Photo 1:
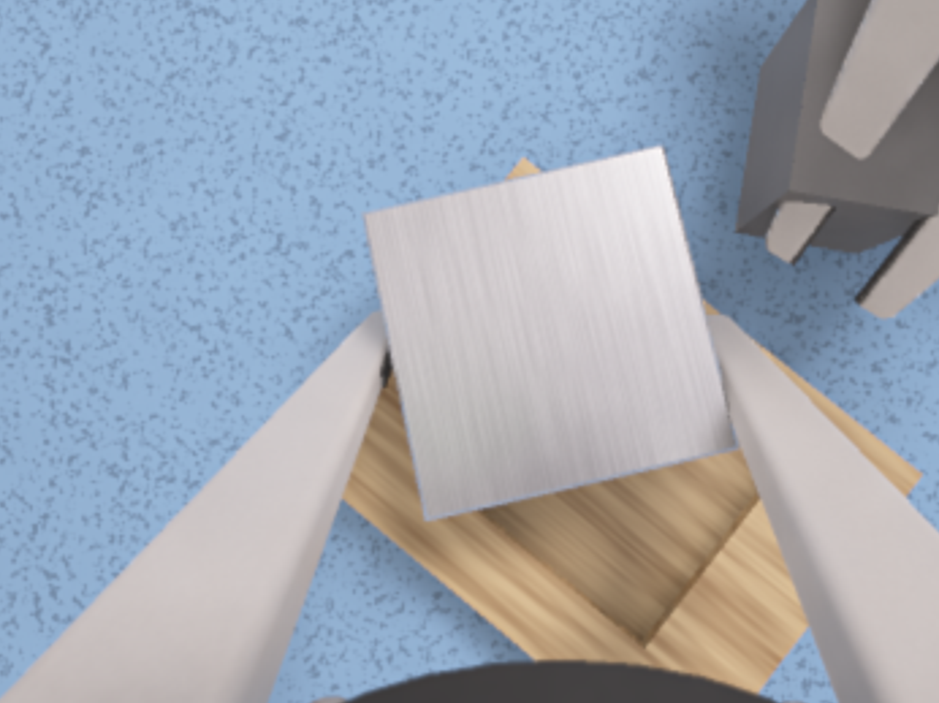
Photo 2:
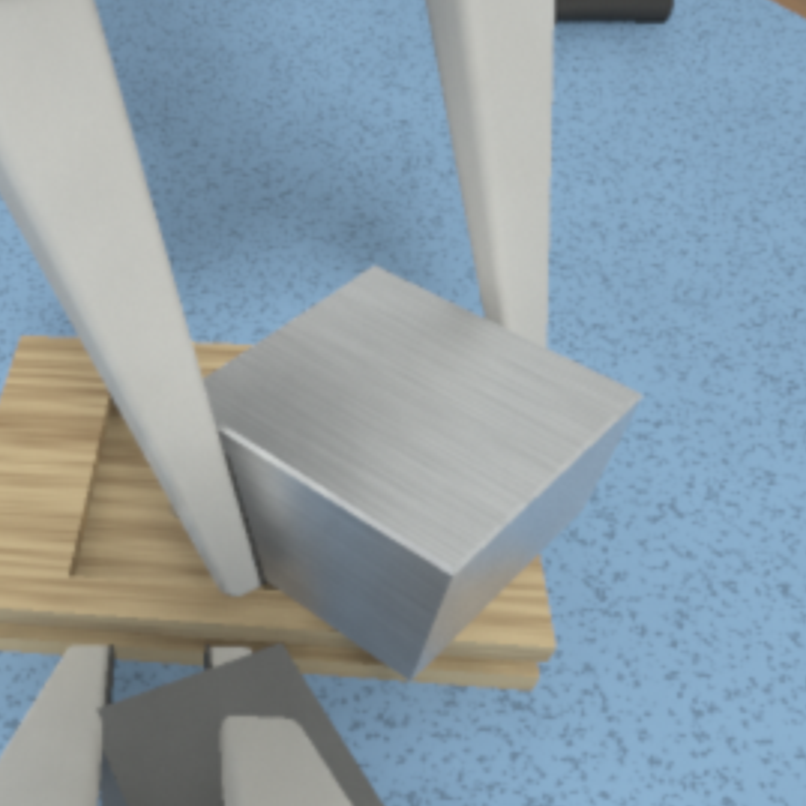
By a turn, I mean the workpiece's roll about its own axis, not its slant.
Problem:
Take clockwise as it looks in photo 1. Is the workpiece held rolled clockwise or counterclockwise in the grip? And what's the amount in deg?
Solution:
counterclockwise, 13°

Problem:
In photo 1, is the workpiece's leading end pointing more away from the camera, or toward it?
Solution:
away
